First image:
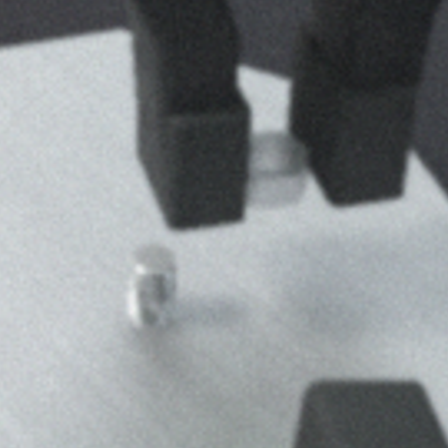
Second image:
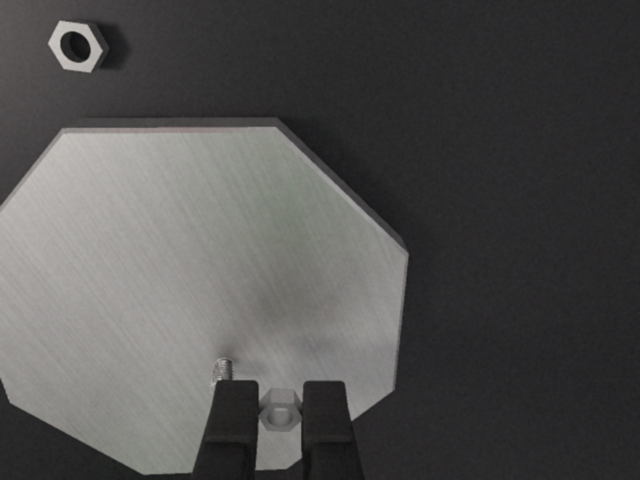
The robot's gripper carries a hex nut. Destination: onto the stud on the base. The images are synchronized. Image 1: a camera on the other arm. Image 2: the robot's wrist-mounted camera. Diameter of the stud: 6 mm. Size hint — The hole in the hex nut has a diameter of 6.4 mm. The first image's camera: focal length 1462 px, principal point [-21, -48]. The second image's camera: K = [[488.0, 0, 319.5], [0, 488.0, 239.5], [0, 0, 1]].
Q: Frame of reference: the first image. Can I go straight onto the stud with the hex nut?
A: No. Move the hex nut 14.1 mm left and 8.0 mm closer to the camera. Then guide it straight on.
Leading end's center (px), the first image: [266, 185]
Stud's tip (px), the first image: [153, 257]
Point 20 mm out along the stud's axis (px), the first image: [156, 133]
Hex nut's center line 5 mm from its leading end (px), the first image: [269, 154]
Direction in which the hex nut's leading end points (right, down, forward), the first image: [0.04, 0.86, 0.50]
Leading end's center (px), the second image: [280, 401]
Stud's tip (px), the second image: [220, 390]
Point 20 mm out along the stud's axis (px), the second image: [209, 454]
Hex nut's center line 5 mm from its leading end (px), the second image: [280, 417]
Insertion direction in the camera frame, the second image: [-0.05, -0.45, 0.89]
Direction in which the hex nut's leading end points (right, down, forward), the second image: [-0.05, -0.45, 0.89]
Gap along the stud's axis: 6.7 mm
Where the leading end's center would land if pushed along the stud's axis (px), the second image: [281, 382]
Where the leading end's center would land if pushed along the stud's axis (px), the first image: [263, 225]
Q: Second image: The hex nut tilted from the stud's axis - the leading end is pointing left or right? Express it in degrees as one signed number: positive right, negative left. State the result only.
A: 0
